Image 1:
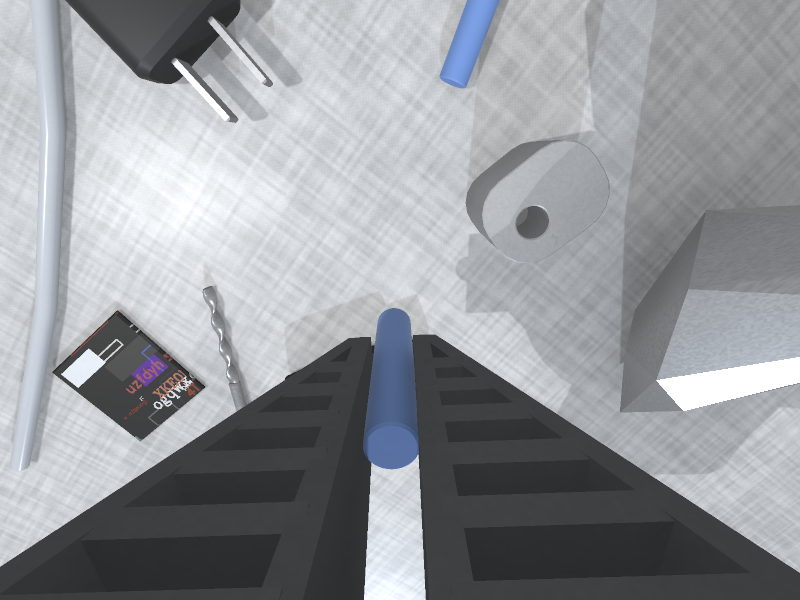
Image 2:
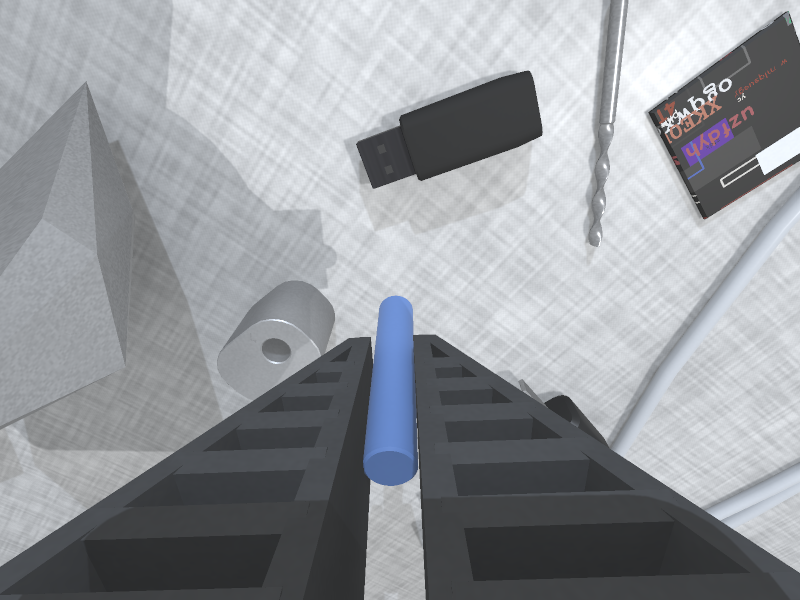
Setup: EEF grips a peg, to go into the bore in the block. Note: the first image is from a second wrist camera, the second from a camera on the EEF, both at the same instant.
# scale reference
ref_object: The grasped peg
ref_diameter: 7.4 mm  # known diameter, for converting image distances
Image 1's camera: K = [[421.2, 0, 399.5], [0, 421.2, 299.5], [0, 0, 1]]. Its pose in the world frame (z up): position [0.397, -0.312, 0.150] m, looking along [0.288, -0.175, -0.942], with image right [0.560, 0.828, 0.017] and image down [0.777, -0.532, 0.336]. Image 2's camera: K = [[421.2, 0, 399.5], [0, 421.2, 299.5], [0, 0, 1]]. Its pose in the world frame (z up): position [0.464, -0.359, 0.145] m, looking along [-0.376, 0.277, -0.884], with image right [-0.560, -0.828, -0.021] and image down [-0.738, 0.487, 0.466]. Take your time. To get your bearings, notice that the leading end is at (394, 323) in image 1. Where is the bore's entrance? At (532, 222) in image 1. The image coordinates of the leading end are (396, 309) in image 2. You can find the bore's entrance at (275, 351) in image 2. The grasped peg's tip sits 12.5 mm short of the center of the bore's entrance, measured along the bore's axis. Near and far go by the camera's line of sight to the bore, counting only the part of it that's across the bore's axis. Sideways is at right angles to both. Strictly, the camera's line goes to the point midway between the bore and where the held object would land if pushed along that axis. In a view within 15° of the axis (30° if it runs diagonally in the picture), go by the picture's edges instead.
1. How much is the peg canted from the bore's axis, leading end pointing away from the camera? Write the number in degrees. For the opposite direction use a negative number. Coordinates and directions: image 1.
1

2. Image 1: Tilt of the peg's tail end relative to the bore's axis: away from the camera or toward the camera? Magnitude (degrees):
1 deg toward

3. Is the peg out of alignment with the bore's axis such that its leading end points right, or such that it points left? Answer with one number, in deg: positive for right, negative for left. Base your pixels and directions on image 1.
0

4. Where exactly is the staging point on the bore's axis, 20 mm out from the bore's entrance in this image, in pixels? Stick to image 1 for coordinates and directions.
(565, 239)

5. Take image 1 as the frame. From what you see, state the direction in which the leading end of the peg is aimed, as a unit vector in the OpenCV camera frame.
[-0.01, -0.33, 0.95]

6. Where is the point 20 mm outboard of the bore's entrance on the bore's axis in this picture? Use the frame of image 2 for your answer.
(251, 401)

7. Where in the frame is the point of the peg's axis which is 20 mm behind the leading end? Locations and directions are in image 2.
(393, 365)

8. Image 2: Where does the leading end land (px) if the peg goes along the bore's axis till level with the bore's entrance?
(397, 285)

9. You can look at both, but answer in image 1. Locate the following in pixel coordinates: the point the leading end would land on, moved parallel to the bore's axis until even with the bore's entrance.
(393, 303)

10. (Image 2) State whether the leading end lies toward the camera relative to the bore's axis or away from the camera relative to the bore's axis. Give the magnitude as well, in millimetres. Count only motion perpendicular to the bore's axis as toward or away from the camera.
30 mm toward

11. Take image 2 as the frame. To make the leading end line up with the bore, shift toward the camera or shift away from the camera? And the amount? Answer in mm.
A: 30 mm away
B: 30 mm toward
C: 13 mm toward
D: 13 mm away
A

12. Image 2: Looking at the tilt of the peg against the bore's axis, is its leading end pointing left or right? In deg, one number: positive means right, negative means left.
-1
